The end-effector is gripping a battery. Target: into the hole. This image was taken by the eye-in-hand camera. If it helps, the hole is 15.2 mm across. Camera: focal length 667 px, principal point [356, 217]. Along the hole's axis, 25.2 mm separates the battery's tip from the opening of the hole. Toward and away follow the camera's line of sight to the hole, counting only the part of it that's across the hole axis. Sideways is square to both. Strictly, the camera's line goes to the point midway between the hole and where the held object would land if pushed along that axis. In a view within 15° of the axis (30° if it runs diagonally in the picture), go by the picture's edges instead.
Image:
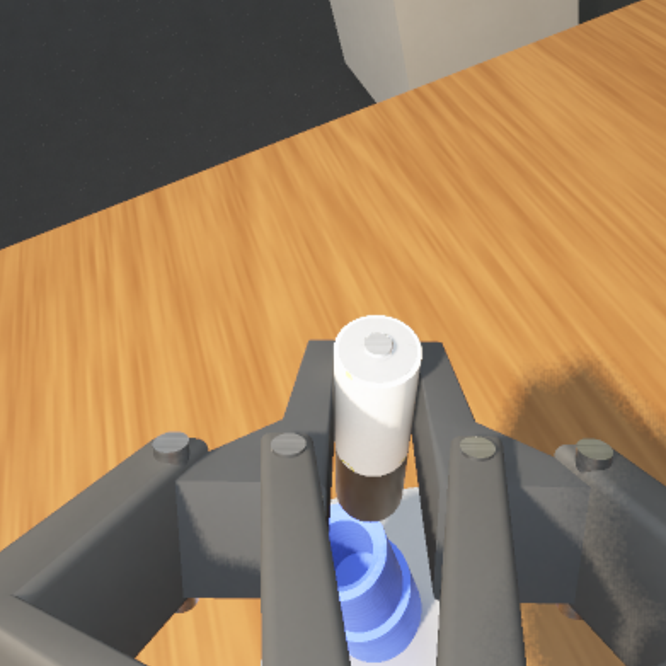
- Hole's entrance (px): [340, 549]
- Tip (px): [369, 489]
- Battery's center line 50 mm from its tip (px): [377, 348]
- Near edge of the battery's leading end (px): [385, 519]
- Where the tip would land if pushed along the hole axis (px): [389, 535]
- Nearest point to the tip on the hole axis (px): [314, 504]
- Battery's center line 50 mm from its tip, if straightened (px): [310, 354]
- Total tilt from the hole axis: 13°
